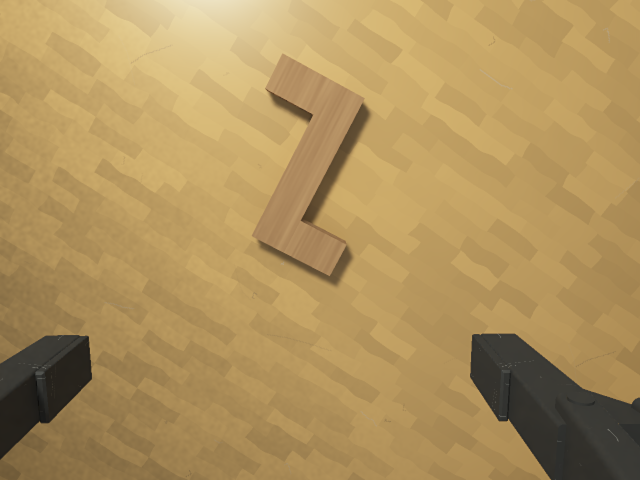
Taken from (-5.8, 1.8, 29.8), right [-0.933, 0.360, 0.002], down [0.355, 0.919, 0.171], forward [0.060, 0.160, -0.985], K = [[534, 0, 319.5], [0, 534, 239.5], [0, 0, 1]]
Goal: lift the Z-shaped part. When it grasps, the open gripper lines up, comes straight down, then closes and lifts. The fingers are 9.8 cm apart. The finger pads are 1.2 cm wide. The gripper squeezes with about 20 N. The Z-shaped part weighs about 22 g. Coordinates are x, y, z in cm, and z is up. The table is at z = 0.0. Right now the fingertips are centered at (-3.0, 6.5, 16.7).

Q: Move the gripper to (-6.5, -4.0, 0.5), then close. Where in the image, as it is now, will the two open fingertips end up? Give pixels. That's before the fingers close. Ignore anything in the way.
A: (196, 36) and (384, 36)

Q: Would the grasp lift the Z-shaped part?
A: No
